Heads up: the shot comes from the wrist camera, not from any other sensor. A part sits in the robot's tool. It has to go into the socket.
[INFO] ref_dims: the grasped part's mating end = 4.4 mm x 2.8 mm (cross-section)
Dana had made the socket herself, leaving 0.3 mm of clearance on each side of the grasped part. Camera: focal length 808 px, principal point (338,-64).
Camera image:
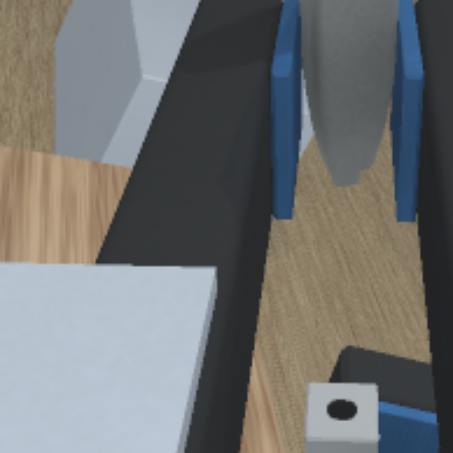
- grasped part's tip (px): (346,179)
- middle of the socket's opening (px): (341,409)
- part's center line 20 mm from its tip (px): (347,74)
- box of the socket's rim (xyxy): [327, 400, 356, 418]
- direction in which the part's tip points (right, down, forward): [0.00, 0.88, 0.48]
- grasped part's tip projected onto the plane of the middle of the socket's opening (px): (341,411)
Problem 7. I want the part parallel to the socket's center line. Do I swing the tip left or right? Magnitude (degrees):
0 deg
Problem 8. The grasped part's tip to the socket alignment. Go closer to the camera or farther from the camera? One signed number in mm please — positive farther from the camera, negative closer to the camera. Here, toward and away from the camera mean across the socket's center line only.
0
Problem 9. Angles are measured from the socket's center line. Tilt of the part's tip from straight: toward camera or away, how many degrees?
Away, 7°
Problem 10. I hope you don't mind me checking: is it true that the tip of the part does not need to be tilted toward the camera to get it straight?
No
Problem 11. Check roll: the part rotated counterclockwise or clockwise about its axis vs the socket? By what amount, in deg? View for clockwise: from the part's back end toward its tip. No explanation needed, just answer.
21 deg counterclockwise
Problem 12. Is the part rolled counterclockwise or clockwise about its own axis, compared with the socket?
counterclockwise
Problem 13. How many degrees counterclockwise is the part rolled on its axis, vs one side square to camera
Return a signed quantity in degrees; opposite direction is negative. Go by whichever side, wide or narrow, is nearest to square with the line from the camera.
+21
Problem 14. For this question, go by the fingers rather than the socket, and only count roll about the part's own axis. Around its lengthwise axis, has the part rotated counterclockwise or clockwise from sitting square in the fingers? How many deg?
21 deg counterclockwise
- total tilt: 7 deg
